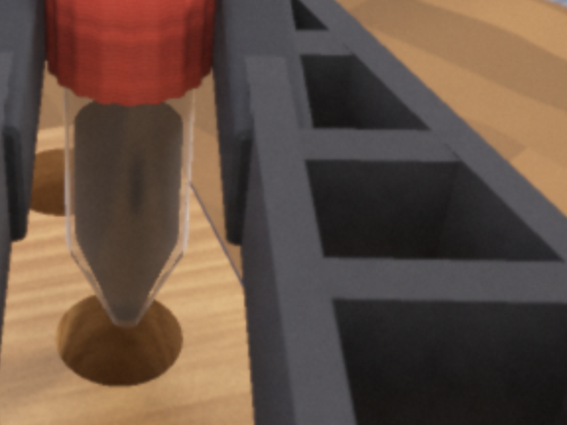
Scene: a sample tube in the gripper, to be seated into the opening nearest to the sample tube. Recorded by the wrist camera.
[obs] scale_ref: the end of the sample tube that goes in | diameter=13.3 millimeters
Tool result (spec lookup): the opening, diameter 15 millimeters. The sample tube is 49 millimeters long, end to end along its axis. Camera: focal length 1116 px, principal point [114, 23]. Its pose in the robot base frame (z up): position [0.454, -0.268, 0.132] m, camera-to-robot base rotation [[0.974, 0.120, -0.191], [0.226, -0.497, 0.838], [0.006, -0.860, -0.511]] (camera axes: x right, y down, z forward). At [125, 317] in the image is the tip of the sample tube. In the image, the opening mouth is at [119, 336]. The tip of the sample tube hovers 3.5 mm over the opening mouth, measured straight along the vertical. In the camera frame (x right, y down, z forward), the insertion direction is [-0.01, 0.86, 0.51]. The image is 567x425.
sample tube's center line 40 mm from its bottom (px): [129, 20]
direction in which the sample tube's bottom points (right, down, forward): [0.00, 0.86, 0.51]
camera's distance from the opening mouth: 13.6 cm
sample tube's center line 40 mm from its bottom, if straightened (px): [130, 19]
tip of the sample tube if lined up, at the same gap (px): [119, 315]
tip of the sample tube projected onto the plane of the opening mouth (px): [125, 338]
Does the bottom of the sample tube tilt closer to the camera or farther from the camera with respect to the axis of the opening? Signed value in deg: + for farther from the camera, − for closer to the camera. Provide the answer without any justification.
0
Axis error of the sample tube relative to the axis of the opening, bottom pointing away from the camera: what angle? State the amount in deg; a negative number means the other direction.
0
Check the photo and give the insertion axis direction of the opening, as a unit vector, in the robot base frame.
[0.00, 0.00, -1.00]
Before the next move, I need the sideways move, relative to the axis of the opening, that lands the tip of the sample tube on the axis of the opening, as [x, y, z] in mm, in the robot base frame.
[-0.8, 0.1, 0.0]
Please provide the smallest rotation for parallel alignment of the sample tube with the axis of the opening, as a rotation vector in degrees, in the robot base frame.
[0, 0, 0]
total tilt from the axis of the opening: 0 degrees
